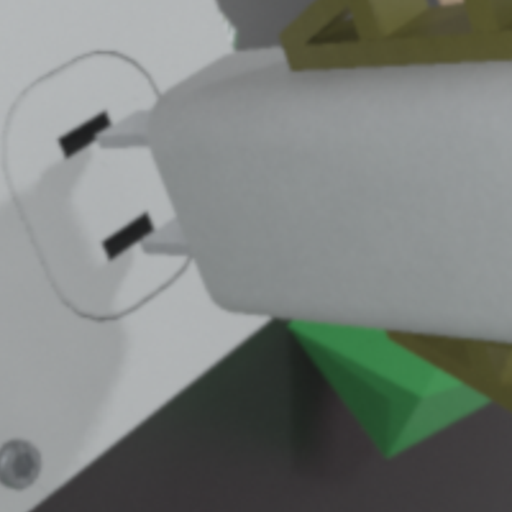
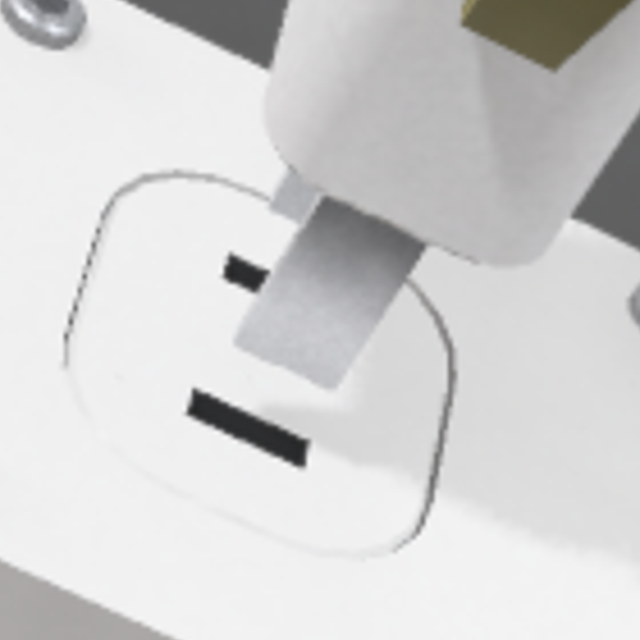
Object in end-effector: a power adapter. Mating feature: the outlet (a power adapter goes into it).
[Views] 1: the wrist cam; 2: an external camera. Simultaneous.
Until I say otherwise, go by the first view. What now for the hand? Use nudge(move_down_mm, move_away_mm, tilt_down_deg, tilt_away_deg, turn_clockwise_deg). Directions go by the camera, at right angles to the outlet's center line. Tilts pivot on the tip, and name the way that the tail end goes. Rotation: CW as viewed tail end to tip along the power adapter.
nudge(0.4, -0.2, 0, 0, 0)
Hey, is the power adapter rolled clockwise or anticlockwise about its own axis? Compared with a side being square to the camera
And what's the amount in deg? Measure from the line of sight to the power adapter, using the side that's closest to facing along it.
anticlockwise, 27°
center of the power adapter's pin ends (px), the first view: [138, 182]
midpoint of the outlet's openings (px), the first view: [107, 185]
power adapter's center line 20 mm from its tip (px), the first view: [265, 182]
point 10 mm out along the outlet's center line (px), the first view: [164, 186]
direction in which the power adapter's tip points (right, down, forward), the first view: [-0.66, 0.00, 0.75]
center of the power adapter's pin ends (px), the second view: [299, 295]
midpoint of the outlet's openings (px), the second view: [265, 358]
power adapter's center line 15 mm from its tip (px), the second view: [416, 106]
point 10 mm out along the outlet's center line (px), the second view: [341, 238]
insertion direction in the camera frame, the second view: [-0.44, 0.65, 0.62]
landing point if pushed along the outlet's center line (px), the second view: [259, 359]
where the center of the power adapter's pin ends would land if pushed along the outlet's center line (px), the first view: [108, 182]
